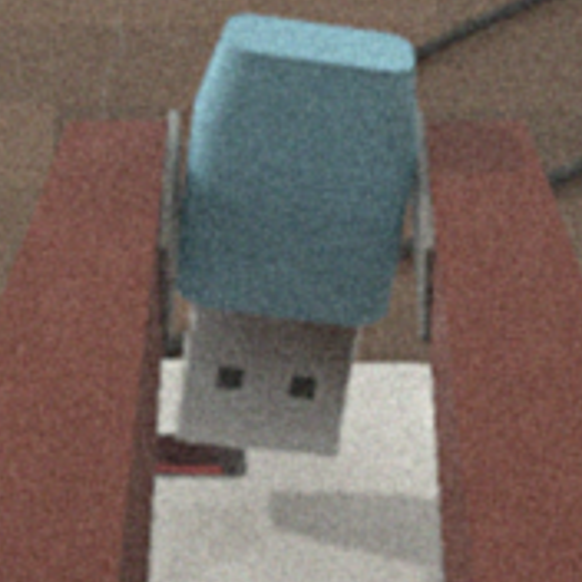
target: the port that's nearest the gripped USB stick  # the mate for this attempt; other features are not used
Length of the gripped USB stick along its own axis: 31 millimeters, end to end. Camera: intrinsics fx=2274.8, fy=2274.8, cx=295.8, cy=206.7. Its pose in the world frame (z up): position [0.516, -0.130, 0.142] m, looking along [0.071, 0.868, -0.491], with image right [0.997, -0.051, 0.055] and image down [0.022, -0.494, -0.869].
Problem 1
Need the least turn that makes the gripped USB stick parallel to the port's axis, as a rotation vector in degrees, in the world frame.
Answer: [5, -6, 0]

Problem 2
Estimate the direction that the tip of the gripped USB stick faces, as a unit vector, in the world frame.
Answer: [-0.10, -0.08, -0.99]

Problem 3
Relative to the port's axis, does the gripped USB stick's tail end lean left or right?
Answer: Right

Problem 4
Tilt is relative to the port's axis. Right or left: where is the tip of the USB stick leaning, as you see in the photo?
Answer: left

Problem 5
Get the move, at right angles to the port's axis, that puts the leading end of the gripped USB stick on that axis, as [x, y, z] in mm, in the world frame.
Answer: [-7.0, 3.8, 0.0]

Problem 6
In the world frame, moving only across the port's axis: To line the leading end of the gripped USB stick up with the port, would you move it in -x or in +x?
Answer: -x

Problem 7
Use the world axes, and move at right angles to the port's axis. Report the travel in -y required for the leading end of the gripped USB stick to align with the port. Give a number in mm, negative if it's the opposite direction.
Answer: -4

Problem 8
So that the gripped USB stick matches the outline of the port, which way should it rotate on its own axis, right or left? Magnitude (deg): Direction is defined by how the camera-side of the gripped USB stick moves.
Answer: Right, 3 degrees

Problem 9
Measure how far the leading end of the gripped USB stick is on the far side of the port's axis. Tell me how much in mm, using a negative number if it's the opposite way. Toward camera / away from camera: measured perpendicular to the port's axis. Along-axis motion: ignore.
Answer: -3

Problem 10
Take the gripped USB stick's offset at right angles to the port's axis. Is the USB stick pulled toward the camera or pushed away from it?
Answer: pulled

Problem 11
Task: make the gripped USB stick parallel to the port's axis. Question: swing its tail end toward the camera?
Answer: Yes

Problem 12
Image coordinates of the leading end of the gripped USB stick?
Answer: (255, 435)

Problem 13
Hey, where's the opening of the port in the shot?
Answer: (159, 454)

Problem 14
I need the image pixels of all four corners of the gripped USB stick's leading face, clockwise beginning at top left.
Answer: (175, 410), (334, 429), (336, 460), (173, 440)

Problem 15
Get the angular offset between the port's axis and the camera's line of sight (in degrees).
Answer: 54 degrees

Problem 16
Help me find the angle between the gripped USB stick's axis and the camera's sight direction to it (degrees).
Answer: 60 degrees

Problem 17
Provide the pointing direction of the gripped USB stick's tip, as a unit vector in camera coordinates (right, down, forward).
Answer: [-0.15, 0.90, 0.41]

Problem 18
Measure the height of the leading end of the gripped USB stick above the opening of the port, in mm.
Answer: 5 mm

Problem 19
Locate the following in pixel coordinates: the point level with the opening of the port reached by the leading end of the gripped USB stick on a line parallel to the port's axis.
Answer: (252, 486)

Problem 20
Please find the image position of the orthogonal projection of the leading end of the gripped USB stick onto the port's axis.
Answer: (160, 404)

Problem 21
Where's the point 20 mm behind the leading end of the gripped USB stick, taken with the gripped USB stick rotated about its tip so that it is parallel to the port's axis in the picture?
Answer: (268, 199)
